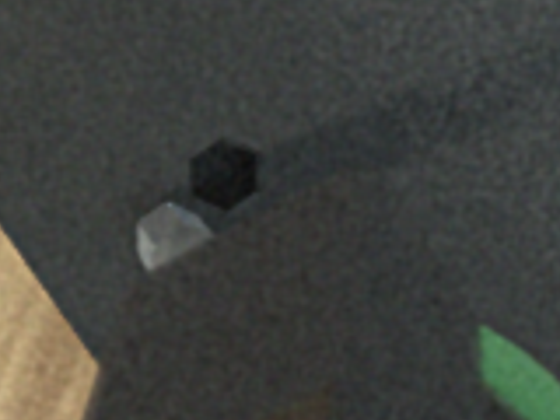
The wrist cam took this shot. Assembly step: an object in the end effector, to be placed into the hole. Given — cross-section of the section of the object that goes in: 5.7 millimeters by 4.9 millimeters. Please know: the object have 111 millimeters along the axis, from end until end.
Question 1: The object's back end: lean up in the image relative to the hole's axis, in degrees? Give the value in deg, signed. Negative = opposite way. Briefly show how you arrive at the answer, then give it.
Tip at x=167, y=234
10 mm back along its center line: x=187, y=262
If it were straight, that would be at x=191, y=267
The difference has a component of 4.7 px up in the image
At about 12.64 px/mm, that's 4.7 / 12.64 = 0.4 mm
Its back end leans asin(0.4 / 10) = 2° that way, so its tip points down in the image
Final answer: 2

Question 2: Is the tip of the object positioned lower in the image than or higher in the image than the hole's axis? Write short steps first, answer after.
Tip at x=167, y=234, hole at x=226, y=177
Gap along the axis ≈ 3.8 mm
Pushed straight in, it lands at x=159, y=223
Its miss has a component of 40.9 px down in the image
Scale that way ≈ 11.62 px/mm
Offset = 40.9 / 11.62 = 3.5 mm
Final answer: lower

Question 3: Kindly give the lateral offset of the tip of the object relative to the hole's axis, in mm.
6.8 mm
